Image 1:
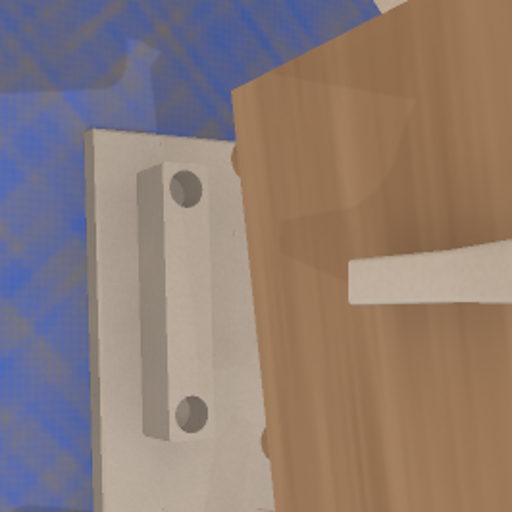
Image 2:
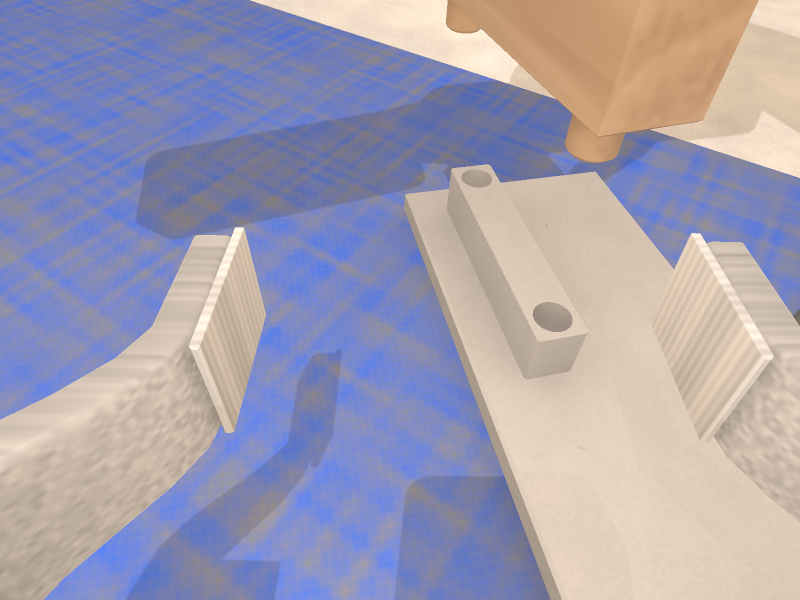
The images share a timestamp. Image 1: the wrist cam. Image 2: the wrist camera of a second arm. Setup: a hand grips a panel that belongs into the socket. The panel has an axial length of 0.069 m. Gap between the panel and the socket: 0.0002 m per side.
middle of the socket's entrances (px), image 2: (509, 238)
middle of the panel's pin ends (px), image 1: (262, 301)
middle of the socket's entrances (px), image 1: (189, 301)
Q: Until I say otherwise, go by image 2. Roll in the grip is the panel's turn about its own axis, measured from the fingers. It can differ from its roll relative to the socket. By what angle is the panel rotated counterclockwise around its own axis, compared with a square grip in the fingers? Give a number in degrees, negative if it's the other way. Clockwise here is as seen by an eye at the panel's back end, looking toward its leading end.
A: 4.5
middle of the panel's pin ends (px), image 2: (516, 79)
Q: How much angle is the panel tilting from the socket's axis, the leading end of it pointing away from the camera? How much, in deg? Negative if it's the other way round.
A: -1.2
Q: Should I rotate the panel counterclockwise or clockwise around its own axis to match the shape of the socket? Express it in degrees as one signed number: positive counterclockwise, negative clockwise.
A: -4.5
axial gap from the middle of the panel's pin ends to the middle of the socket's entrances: 38 mm
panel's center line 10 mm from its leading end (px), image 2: (528, 16)
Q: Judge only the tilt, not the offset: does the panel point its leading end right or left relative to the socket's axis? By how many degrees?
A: 0.6° right
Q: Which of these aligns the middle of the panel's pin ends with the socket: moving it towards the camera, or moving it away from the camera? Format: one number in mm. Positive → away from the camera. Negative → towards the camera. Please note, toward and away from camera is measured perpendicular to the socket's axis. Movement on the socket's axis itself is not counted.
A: 4
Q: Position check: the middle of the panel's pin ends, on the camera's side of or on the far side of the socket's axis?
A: camera's side
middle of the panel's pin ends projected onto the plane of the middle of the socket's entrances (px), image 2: (484, 246)
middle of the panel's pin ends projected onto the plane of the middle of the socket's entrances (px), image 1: (160, 308)
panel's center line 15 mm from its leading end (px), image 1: (316, 295)
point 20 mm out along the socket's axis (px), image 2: (528, 162)
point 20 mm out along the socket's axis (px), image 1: (239, 297)
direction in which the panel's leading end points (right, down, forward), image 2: [-0.03, 0.69, 0.73]
